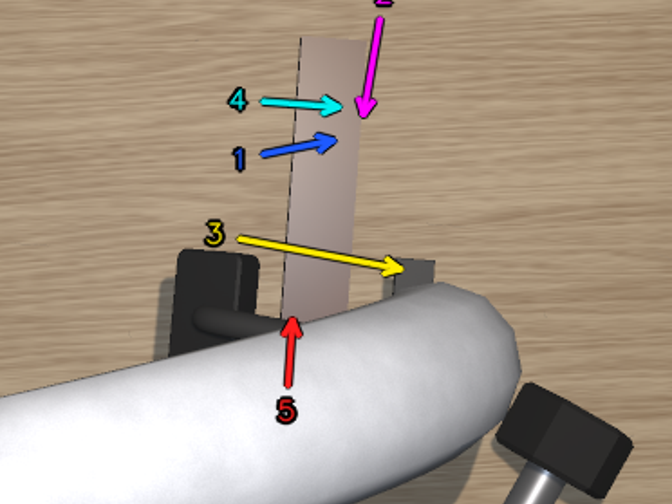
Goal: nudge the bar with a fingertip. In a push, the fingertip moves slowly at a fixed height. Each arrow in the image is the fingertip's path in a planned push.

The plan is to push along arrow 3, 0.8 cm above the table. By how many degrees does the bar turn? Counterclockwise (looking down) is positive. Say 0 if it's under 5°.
38

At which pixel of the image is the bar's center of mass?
[321, 198]

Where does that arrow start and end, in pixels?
From [239, 238] to [399, 268]
